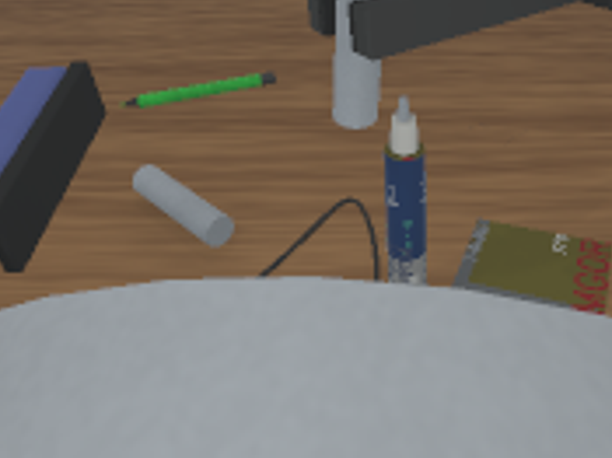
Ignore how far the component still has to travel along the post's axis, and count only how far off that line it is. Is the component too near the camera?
Yes
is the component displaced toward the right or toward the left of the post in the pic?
toward the left
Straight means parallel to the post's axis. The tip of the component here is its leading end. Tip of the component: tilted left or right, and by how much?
Left by 5°
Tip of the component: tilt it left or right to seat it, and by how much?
Right by 5°
